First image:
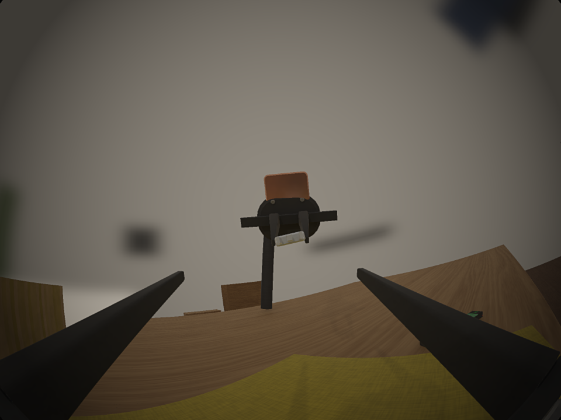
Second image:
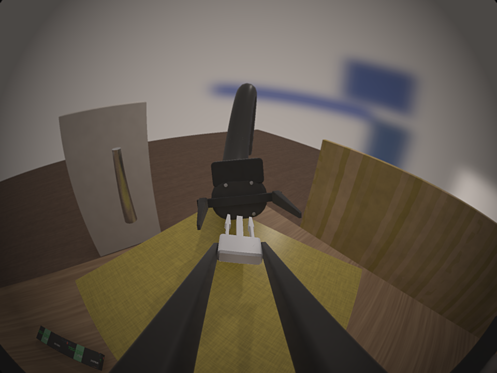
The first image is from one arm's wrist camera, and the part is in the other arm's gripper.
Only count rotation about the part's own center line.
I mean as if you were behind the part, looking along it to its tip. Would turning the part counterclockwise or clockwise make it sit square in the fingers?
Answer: counterclockwise
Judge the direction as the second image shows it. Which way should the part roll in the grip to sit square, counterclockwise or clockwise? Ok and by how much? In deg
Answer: counterclockwise, 8.7°
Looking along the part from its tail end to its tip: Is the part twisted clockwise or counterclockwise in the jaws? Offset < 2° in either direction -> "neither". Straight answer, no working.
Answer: clockwise
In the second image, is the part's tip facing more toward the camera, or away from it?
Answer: away
